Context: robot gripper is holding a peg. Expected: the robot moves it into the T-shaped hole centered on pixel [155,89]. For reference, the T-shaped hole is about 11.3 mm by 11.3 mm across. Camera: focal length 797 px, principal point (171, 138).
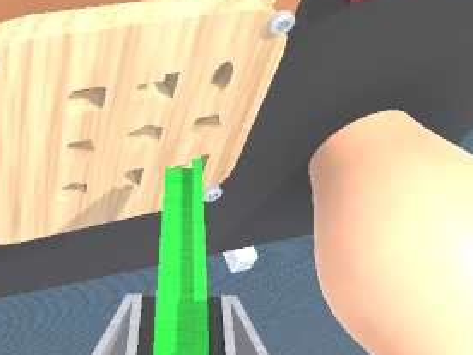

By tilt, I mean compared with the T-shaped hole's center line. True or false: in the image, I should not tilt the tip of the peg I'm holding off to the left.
False
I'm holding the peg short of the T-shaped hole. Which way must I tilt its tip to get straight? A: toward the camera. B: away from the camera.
A
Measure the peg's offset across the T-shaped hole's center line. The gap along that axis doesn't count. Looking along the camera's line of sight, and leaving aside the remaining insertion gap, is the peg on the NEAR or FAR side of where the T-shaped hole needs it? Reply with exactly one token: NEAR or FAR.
FAR
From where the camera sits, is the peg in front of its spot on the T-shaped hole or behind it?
behind
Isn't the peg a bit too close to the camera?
No
